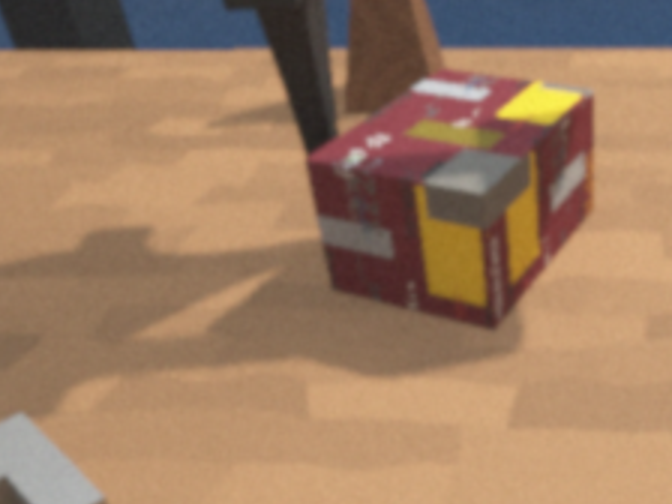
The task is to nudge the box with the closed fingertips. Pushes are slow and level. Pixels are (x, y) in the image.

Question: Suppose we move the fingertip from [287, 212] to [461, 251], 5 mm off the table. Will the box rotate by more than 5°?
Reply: Yes
